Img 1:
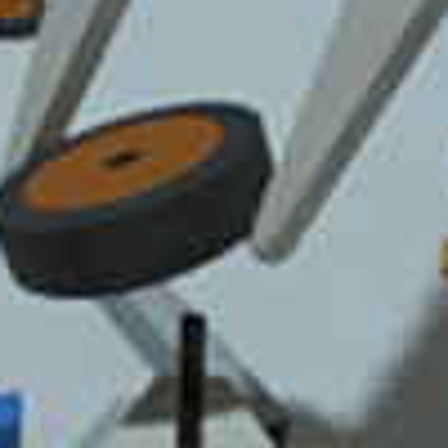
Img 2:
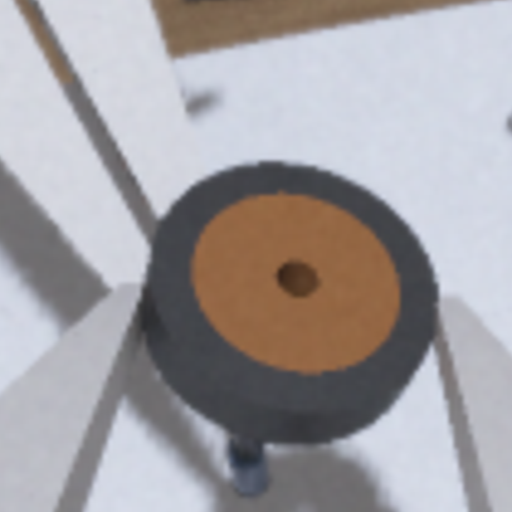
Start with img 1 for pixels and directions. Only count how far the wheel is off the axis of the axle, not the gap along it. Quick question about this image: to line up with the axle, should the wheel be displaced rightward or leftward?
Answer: It should be displaced rightward.
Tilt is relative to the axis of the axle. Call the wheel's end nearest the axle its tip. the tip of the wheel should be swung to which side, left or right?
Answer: left
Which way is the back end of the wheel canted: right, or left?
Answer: It's canted left.
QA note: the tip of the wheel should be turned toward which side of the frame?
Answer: Left
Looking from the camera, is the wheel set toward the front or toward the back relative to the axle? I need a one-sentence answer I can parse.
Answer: It is set toward the back.
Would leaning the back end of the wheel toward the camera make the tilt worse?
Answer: Yes
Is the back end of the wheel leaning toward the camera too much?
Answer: Yes
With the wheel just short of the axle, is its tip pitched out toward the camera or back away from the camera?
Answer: Back away from the camera
